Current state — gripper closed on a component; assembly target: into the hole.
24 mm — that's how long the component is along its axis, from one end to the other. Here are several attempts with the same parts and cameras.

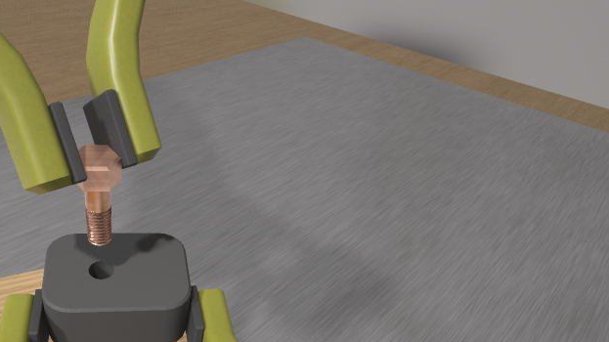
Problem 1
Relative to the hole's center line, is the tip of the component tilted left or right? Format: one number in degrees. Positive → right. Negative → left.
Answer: 0
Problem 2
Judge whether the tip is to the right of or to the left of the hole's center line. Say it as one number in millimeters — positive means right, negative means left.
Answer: 0
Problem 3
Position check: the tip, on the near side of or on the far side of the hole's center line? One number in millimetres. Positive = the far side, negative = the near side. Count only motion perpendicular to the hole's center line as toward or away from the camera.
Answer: 0
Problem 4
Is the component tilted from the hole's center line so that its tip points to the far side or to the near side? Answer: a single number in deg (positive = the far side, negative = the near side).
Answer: 0

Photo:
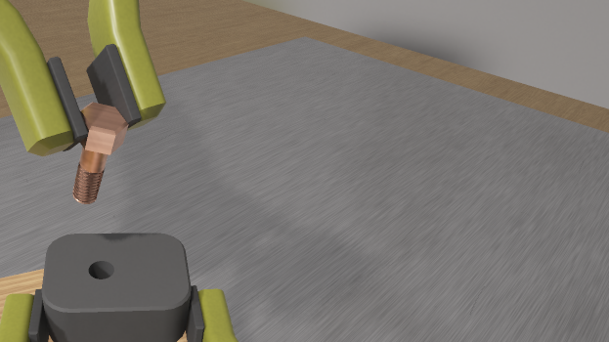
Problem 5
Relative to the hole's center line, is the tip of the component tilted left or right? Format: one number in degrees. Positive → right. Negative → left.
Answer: -13
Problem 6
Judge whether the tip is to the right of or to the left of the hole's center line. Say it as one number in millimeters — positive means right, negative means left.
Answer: -3
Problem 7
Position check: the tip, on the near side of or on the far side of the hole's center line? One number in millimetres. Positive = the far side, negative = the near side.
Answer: 7
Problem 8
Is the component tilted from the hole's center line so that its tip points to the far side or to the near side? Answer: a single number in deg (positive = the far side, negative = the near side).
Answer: 7

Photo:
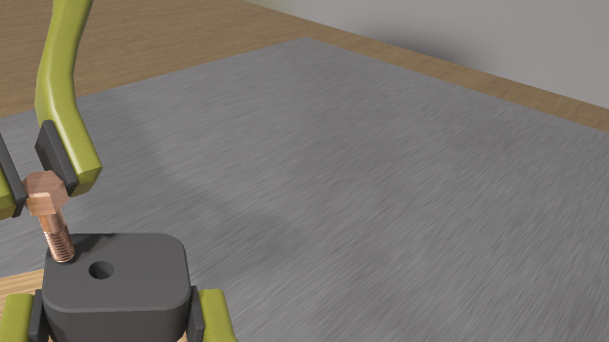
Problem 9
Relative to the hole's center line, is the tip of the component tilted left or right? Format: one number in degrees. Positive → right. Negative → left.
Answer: 8
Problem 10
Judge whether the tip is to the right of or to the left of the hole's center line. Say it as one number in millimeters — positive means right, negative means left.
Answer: -9
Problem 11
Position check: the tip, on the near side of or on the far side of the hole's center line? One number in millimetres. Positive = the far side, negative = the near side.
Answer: 5

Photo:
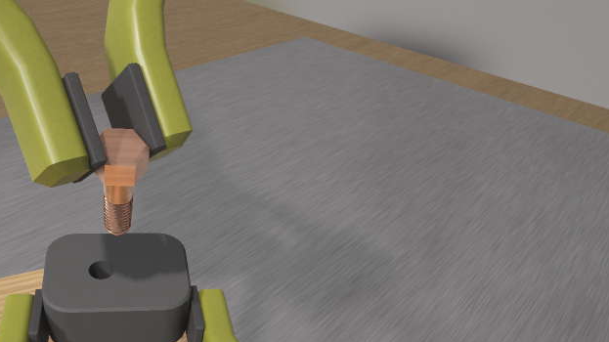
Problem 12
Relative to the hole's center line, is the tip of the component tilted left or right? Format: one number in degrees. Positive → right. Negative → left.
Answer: -1
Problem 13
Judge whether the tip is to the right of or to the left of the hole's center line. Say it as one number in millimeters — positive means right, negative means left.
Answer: 4
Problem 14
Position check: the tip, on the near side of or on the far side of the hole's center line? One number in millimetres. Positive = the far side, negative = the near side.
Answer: -8
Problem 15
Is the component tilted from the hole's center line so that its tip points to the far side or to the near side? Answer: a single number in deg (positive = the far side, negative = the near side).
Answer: 11

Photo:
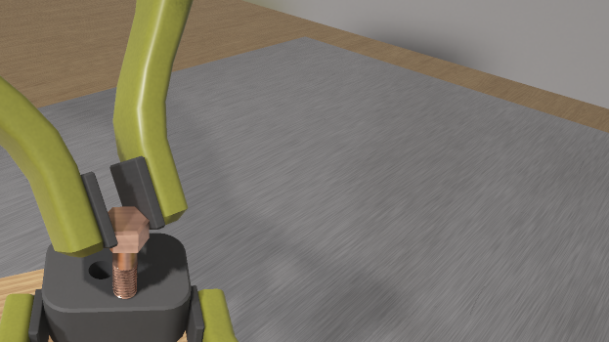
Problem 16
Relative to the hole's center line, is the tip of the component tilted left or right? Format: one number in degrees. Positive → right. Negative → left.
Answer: 0
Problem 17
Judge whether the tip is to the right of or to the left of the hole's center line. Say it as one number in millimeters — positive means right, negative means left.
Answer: 6
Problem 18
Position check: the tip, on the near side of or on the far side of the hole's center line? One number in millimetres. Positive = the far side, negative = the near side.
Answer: -8
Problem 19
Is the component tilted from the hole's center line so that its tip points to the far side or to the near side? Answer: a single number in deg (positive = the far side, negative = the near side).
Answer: 0

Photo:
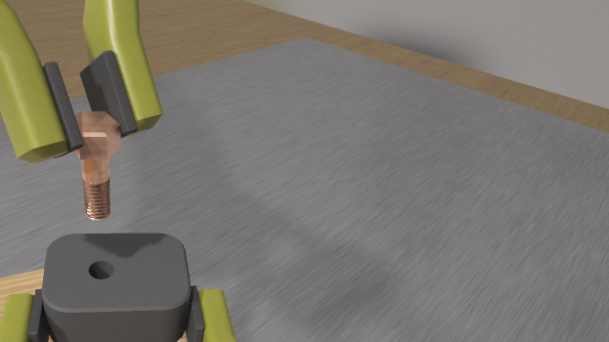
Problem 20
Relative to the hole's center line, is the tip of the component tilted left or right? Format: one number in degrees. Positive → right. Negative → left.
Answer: 0
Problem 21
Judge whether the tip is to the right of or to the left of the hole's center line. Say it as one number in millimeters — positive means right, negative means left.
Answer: 0
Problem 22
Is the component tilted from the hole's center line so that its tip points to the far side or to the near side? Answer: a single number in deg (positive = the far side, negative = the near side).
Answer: 0

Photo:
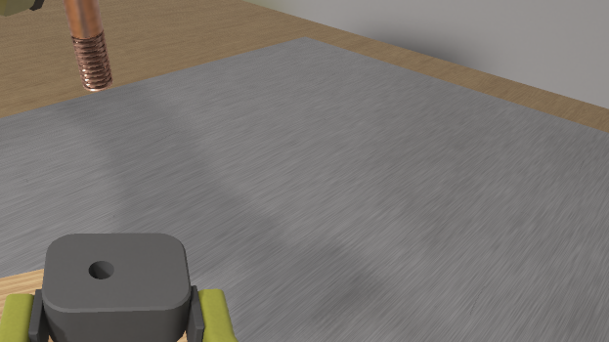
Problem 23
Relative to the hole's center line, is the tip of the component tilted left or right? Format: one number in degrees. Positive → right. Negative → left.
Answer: 9
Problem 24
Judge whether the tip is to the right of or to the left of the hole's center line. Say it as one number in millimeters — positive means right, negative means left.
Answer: 1
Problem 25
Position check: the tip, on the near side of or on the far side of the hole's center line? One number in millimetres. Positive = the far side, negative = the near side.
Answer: 1
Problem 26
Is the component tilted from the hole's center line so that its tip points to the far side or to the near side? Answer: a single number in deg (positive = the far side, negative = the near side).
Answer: 5

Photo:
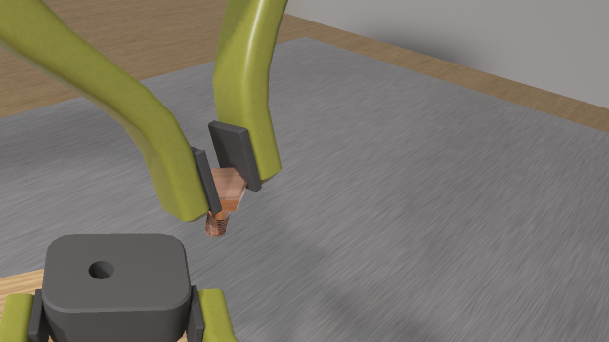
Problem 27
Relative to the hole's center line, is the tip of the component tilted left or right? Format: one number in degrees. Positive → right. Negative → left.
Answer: 1
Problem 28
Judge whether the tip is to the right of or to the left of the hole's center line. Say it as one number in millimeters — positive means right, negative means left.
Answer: 30
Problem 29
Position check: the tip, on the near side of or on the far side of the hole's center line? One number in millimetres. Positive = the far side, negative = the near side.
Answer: 18
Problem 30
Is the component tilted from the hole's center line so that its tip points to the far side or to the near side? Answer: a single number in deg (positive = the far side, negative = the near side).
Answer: 20
